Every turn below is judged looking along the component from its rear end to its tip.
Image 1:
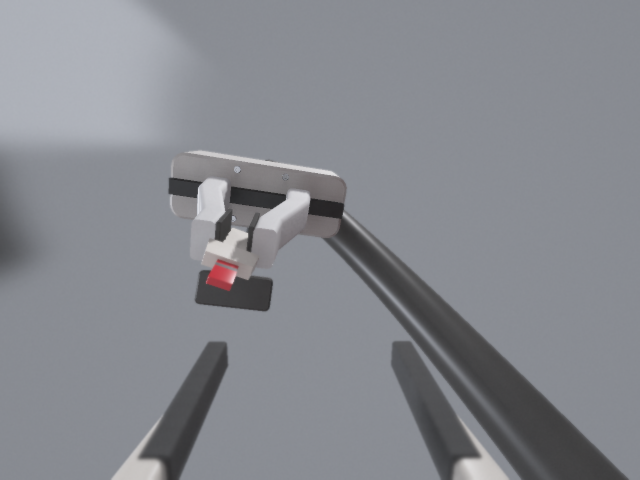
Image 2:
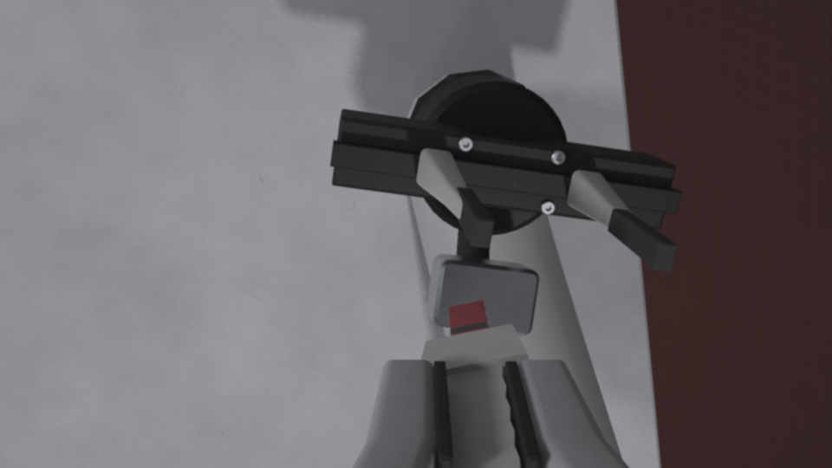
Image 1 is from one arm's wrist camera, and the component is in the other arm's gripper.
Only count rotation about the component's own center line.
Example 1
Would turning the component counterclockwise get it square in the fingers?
no
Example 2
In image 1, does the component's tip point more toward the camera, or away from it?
toward
